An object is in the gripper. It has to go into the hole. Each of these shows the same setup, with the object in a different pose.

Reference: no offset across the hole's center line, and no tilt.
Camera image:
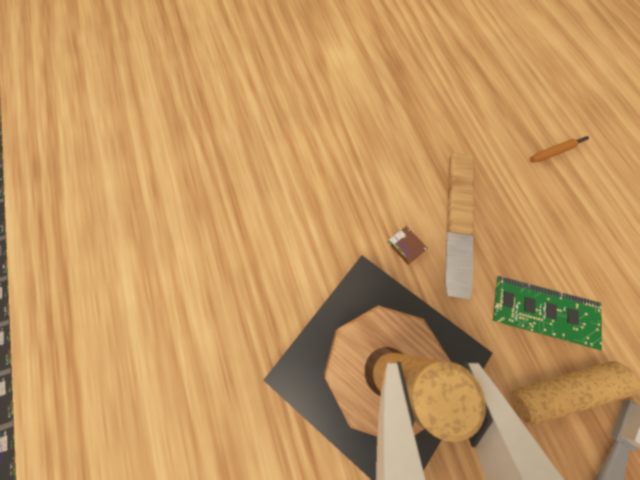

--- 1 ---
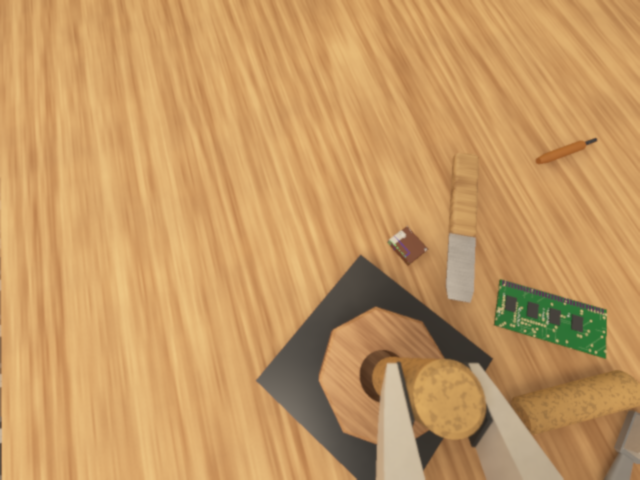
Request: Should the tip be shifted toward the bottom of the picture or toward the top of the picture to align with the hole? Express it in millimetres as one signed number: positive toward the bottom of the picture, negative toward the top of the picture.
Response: -0.7

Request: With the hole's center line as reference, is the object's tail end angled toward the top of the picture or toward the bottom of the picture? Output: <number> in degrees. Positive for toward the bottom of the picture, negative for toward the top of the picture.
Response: -2

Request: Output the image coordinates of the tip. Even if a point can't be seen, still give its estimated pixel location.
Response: (392, 378)

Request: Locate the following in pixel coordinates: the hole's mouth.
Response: (384, 376)

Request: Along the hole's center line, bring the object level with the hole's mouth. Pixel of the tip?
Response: (389, 377)

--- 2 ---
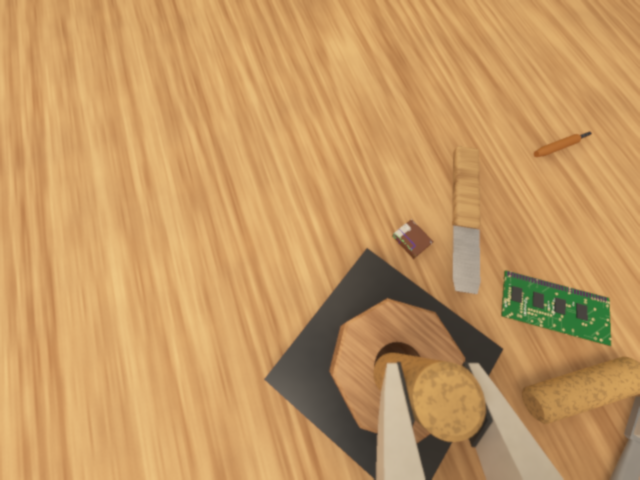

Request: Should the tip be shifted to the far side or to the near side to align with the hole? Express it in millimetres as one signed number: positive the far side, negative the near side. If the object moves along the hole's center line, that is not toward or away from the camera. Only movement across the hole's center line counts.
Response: 2.6

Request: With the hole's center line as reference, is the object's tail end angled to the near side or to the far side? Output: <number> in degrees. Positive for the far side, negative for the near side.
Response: -1

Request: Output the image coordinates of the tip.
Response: (392, 374)

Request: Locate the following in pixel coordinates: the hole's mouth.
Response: (399, 368)

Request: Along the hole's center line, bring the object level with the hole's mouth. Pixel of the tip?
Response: (392, 374)

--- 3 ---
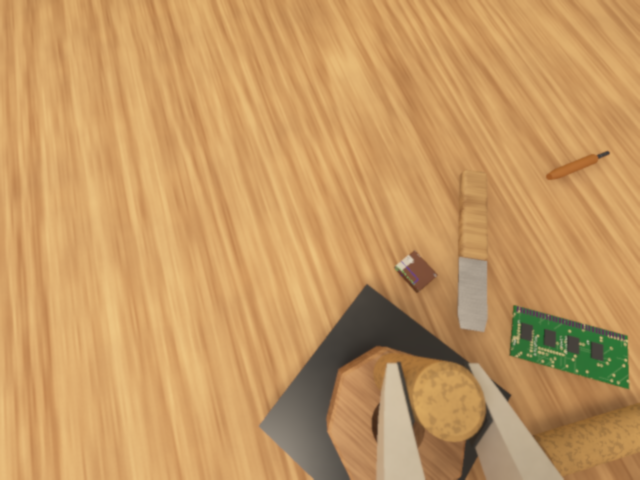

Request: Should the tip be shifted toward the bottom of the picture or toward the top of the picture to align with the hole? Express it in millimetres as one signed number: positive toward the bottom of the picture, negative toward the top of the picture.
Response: 21.2

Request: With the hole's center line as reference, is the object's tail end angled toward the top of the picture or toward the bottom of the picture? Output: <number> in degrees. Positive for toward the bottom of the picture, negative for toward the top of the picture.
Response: 0

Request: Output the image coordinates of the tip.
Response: (392, 374)

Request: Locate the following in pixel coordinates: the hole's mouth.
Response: (398, 425)

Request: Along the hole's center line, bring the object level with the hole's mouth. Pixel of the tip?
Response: (392, 374)

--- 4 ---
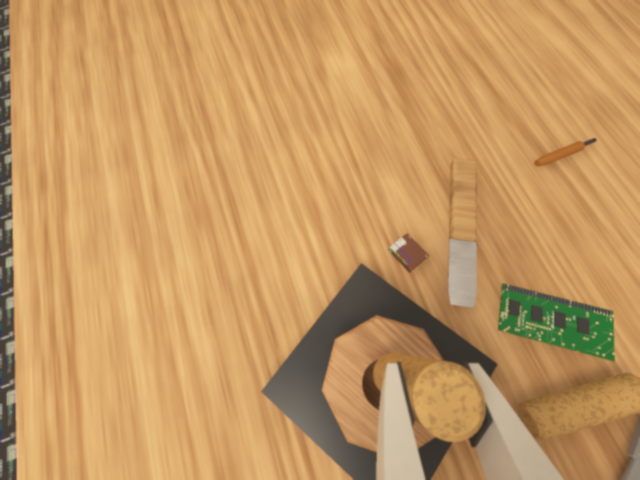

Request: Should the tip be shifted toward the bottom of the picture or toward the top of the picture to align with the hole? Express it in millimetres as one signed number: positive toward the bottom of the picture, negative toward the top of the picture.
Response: 5.2

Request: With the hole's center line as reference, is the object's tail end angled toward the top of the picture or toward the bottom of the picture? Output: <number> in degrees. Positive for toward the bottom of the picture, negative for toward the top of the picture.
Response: 1

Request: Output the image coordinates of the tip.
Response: (392, 374)

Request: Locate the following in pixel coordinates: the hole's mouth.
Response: (386, 384)

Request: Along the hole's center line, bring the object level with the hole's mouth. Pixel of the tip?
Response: (389, 373)

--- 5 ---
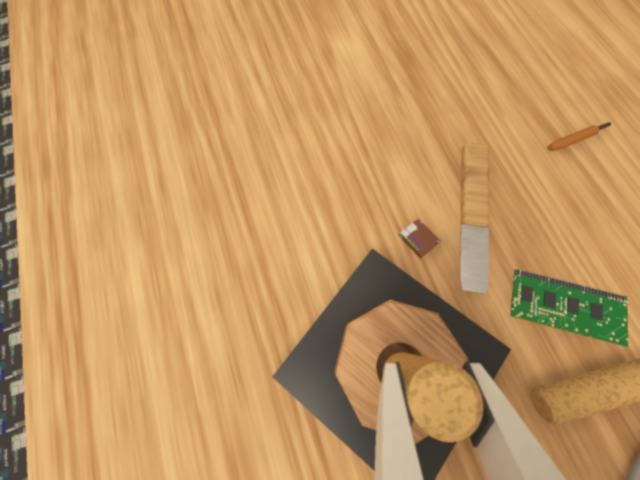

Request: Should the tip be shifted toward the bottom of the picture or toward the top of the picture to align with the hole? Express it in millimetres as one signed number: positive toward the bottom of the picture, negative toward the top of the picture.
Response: -2.1

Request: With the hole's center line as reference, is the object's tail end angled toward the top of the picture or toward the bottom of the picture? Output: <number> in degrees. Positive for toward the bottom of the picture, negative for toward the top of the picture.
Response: 0

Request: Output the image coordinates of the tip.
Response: (403, 374)

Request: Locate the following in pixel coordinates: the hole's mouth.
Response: (401, 368)

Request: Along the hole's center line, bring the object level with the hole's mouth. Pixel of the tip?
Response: (401, 373)

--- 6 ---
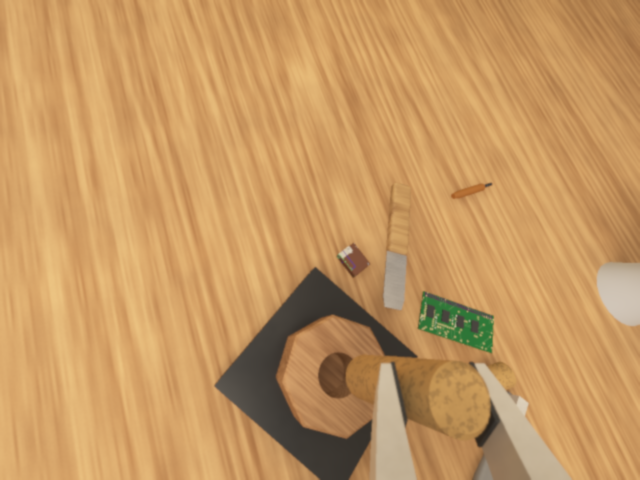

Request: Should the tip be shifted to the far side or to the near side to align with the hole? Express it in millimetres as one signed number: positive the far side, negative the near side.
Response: -0.1

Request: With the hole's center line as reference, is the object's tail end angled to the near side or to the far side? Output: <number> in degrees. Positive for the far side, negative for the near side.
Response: 0

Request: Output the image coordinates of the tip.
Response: (363, 376)

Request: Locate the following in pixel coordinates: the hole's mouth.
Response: (338, 374)

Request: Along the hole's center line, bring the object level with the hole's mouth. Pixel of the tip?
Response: (339, 370)

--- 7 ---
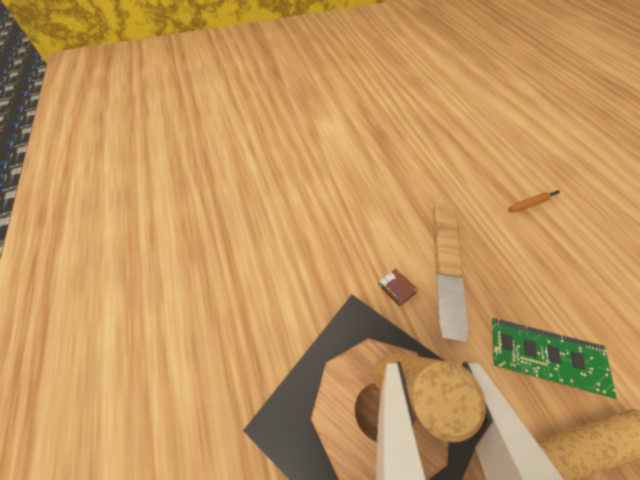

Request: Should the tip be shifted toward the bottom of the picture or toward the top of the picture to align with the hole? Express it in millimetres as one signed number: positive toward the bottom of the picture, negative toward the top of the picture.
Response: 15.1

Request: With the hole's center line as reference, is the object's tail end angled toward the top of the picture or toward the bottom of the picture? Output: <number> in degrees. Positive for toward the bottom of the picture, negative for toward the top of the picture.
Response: 15

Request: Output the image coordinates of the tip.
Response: (392, 374)

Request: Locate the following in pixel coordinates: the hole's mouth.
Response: (381, 411)

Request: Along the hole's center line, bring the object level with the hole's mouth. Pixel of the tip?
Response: (391, 375)
